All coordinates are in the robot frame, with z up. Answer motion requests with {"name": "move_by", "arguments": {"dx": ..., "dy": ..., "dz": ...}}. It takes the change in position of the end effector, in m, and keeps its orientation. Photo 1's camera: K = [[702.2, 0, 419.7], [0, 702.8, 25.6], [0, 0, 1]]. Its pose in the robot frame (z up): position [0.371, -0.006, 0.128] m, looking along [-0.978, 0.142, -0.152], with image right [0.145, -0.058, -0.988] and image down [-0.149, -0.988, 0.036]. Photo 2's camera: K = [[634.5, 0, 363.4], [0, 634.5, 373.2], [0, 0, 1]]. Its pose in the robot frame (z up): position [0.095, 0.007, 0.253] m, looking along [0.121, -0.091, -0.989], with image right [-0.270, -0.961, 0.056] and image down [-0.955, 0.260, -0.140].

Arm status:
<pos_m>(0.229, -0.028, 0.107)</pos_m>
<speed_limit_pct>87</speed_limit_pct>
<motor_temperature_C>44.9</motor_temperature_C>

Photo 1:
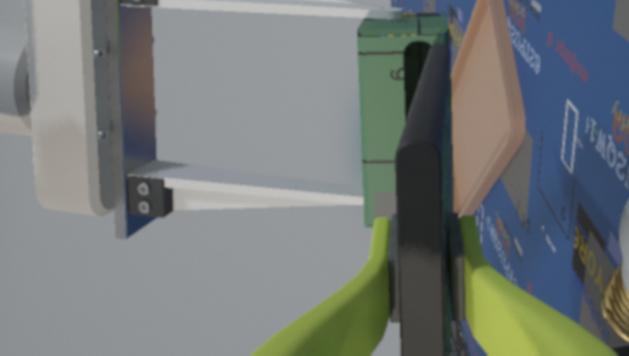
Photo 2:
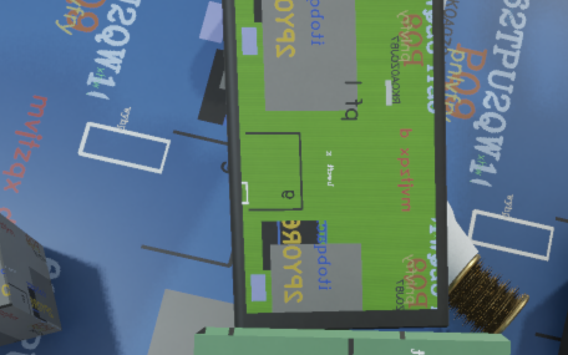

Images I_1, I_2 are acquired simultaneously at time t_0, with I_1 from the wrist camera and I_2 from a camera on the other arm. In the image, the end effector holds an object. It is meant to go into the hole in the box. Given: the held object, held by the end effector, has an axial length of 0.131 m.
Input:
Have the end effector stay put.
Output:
{"name": "move_by", "arguments": {"dx": 0.000, "dy": 0.000, "dz": 0.000}}

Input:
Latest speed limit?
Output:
87%

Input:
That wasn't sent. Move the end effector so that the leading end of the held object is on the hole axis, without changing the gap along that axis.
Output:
{"name": "move_by", "arguments": {"dx": -0.001, "dy": -0.001, "dz": 0.007}}
